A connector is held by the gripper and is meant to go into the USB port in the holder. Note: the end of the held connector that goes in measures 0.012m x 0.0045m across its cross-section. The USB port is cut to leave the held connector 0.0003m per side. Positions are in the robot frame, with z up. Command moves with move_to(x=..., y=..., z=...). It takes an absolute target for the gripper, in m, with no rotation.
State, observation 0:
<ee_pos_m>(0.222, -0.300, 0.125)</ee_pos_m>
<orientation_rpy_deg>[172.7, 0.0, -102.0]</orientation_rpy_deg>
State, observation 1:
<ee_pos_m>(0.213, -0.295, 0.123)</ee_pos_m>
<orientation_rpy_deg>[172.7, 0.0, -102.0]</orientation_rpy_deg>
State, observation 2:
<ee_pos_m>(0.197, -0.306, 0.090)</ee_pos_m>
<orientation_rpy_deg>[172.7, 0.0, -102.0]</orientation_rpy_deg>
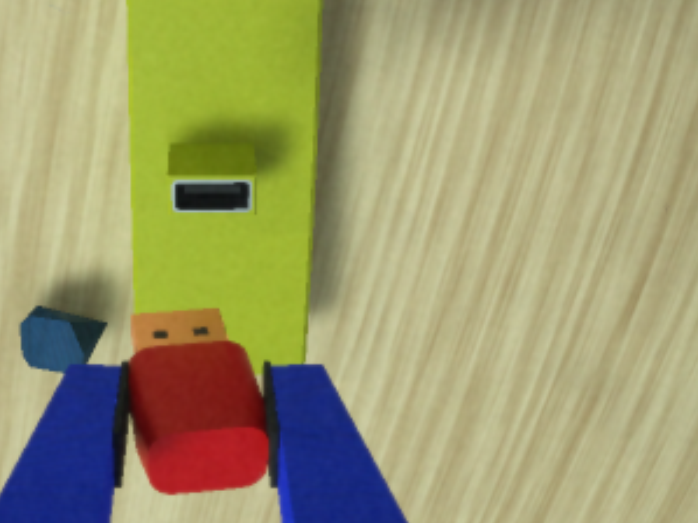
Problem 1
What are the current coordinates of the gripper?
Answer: (0.197, -0.306, 0.090)

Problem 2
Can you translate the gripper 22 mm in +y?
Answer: move_to(x=0.197, y=-0.284, z=0.090)
